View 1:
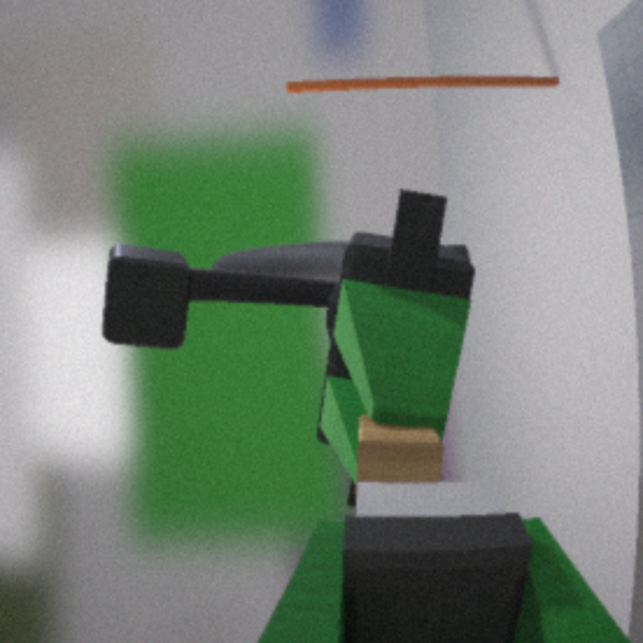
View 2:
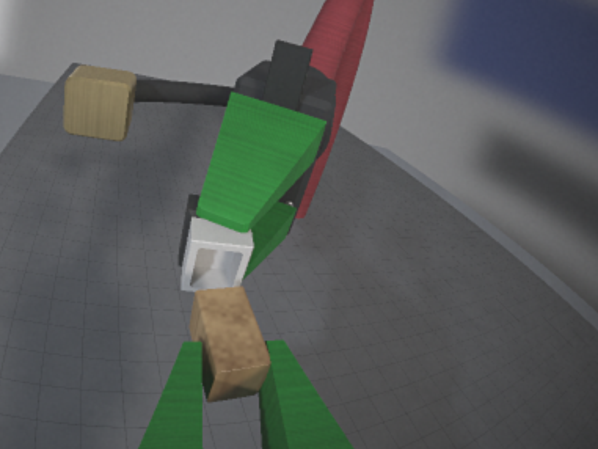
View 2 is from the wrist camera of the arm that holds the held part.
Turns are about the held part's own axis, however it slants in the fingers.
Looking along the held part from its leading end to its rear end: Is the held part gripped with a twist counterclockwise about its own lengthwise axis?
Yes
